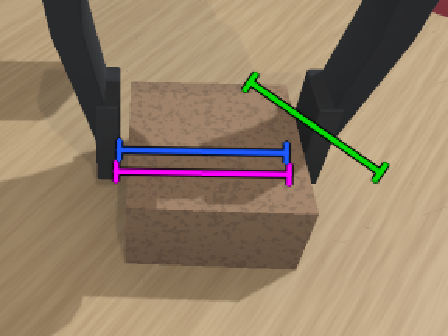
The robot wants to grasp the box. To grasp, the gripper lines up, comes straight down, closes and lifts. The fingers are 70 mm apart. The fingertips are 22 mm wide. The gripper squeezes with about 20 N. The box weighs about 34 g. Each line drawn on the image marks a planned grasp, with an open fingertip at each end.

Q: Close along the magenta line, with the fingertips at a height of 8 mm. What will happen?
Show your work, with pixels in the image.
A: Open fingertips: (116, 171) and (289, 174)
Way in: clear.
The fingers overlap it by 24 mm from their tips.
Width at the pads: 62 mm
Once gripped, the pads press on it head-on.
Weight: about 34 g
Center of mass: (209, 170), 7 mm horizontally from the middle of where it's gripped
The pads can hold that.
Answer: It's held firmly, and lifts cleanly.
